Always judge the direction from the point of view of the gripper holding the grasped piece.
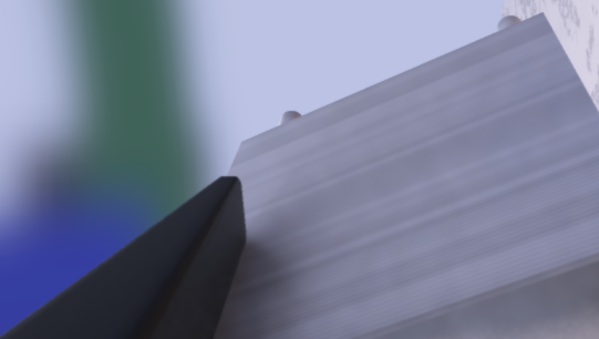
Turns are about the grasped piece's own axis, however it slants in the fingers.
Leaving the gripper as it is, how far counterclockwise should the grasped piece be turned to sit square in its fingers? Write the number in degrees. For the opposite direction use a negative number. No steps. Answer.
-25.3
